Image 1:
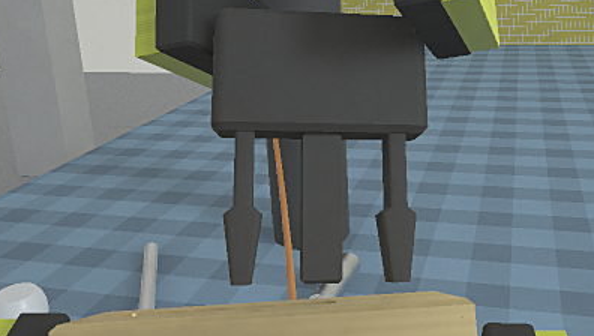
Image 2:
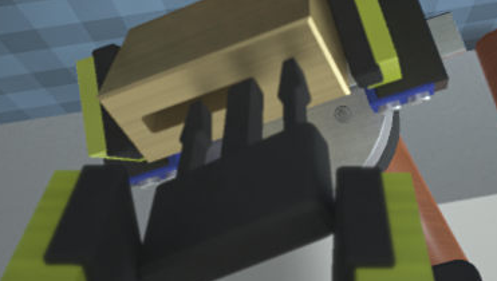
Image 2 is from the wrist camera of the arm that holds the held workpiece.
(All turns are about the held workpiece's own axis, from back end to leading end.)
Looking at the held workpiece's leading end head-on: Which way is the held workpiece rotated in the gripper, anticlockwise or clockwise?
Clockwise
